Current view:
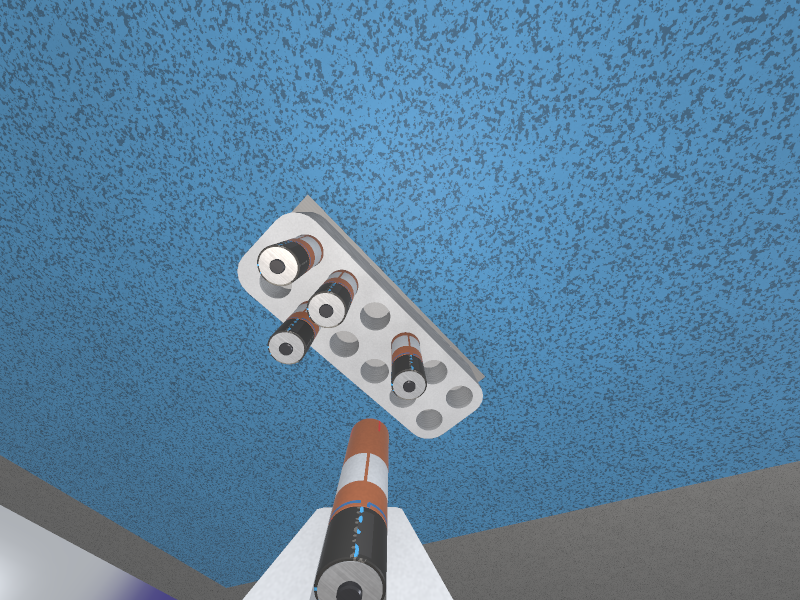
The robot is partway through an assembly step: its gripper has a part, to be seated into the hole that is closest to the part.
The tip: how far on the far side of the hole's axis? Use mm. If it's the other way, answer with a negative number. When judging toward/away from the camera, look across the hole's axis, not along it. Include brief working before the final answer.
Tip at (369, 435), hole at (374, 371)
Gap along the axis ≈ 44.3 mm
Pushed straight in, it lands at (376, 370)
Its miss has a component of 1.5 px toward the camera
Scale that way ≈ 1.65 px/mm
Offset = 1.5 / 1.65 = 0.9 mm
Final answer: -0.9

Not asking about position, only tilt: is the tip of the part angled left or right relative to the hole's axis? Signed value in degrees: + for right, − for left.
1

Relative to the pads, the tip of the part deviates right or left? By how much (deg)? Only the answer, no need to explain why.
0 deg

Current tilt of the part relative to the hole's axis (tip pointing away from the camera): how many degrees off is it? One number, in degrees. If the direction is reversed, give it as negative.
11
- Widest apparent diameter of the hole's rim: 28 px
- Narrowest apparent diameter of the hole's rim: 24 px
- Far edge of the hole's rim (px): (373, 383)
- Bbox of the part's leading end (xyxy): [350, 417, 388, 453]
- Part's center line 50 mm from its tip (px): (349, 590)
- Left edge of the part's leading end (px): (350, 434)
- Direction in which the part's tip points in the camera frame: [-0.03, -0.13, 0.99]
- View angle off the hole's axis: 33 deg
